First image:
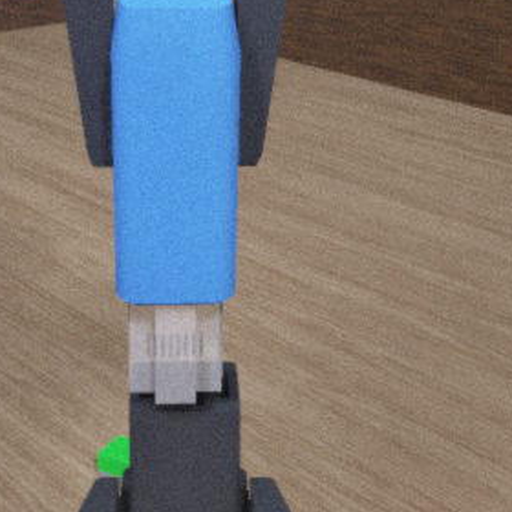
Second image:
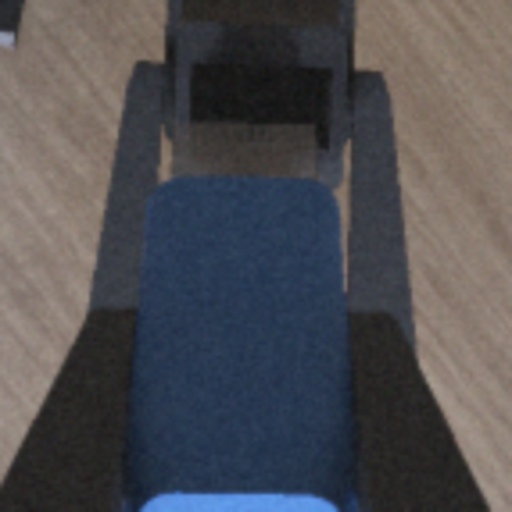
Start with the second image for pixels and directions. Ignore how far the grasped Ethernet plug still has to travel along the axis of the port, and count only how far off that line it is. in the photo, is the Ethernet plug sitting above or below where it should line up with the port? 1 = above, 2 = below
2
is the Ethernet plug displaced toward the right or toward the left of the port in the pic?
toward the left
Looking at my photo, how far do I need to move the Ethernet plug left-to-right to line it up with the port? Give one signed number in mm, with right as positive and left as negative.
+1.4 mm
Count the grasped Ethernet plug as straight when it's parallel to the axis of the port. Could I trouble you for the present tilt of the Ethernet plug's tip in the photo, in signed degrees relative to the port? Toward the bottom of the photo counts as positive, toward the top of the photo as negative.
-11.5°
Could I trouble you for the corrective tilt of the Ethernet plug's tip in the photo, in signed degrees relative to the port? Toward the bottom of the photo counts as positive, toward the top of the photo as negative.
+11.5°
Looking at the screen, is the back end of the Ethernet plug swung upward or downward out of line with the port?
downward
